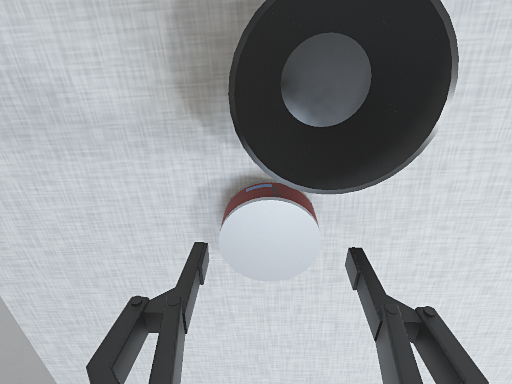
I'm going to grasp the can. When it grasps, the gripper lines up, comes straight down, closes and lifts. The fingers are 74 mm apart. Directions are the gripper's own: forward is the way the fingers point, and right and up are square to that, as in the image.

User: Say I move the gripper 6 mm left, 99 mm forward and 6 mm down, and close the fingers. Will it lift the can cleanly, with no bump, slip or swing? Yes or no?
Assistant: No
